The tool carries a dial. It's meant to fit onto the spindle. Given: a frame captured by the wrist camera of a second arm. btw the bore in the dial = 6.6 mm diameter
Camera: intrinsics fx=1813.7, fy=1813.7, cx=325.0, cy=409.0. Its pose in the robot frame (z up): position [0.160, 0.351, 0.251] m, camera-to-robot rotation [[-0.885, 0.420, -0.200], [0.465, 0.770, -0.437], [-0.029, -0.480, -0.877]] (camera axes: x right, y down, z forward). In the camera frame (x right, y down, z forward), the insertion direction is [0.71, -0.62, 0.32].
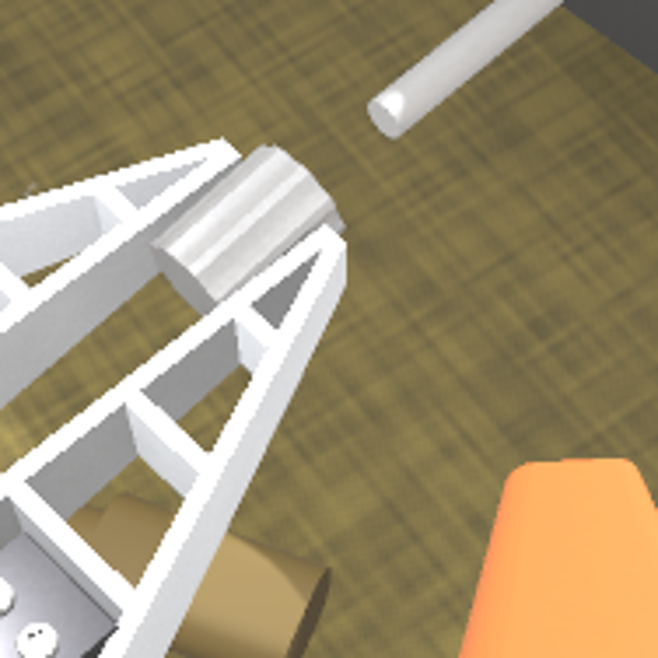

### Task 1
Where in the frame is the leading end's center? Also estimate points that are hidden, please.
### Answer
x=303, y=189
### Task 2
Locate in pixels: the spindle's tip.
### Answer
x=383, y=119
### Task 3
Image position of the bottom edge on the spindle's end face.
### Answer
x=397, y=137
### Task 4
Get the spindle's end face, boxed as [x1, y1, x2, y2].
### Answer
[368, 101, 399, 138]
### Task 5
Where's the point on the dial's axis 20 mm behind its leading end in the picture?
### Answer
x=198, y=284
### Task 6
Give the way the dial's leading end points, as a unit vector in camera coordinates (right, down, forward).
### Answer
[0.71, -0.67, 0.20]
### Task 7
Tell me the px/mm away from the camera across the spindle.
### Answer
3.1
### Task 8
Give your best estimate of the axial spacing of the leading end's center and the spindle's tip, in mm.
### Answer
16 mm
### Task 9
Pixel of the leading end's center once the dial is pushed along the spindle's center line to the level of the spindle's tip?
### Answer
x=382, y=125
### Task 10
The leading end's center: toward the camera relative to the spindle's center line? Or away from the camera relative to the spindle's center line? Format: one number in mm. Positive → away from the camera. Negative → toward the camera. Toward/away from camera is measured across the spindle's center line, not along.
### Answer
1
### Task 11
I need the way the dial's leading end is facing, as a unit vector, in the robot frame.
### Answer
[-0.95, -0.28, 0.12]
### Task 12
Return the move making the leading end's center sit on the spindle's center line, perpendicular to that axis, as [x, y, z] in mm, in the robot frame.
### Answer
[-0.1, 0.3, 1.5]
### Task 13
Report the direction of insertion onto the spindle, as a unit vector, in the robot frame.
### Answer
[-0.96, -0.29, 0.00]
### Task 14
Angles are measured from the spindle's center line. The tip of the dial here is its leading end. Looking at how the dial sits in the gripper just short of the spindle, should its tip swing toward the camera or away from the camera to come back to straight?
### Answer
Its tip should swing 6° away from the camera.
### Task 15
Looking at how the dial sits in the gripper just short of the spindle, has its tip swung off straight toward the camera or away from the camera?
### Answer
Its tip has swung 6° toward the camera.
